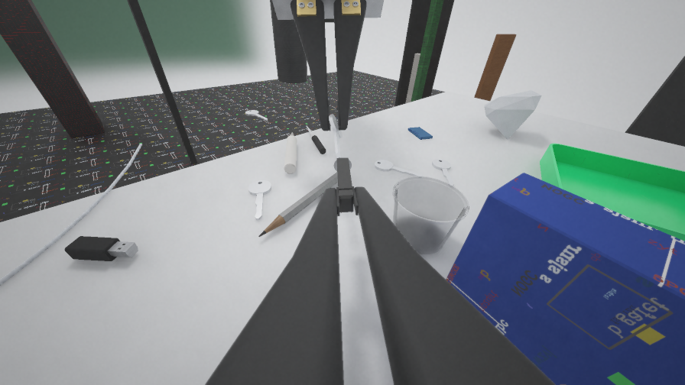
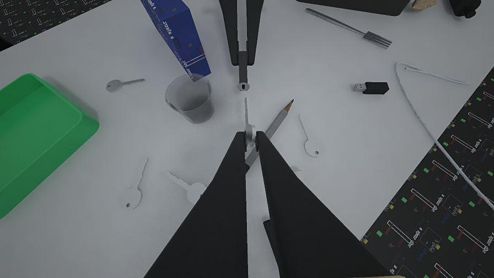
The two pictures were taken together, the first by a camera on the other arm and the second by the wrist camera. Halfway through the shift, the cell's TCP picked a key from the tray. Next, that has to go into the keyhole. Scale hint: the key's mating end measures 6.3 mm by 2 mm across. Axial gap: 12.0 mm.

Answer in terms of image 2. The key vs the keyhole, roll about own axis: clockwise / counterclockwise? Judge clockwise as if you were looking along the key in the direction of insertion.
clockwise
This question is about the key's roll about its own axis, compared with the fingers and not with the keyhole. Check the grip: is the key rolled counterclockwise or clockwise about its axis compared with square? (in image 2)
clockwise
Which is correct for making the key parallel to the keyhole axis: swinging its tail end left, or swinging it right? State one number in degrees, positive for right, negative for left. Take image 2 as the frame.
-1
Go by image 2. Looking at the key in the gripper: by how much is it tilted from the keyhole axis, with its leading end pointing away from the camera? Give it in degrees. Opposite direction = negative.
+10
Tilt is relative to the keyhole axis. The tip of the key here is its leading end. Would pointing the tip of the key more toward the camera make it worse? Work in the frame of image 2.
No
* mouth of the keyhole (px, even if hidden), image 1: [342, 165]
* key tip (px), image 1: [338, 158]
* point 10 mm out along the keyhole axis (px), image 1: [342, 158]
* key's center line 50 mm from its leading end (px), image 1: [335, 123]
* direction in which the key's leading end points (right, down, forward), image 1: [0.08, 0.70, -0.70]
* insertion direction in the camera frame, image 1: [0.05, 0.58, -0.82]
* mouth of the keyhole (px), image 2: [243, 86]
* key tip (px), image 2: [246, 97]
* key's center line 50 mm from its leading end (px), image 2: [249, 143]
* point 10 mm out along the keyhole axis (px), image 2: [243, 95]
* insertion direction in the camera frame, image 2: [-0.03, -0.91, 0.41]
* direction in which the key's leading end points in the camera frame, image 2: [-0.05, -0.83, 0.55]
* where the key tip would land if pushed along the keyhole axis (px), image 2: [245, 87]
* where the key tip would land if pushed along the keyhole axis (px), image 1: [339, 167]
